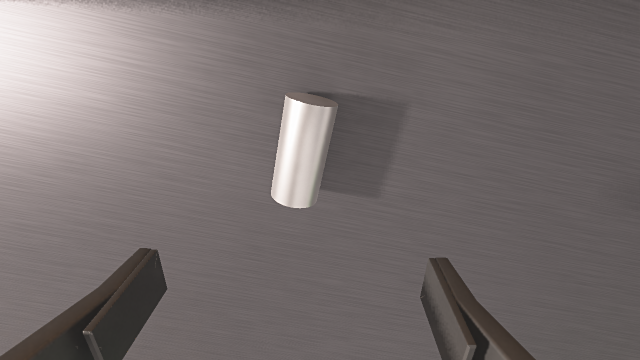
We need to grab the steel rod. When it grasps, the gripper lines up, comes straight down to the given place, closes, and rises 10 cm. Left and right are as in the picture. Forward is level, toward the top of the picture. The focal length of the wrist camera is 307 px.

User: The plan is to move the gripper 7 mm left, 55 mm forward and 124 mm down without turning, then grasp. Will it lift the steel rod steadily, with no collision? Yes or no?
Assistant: No
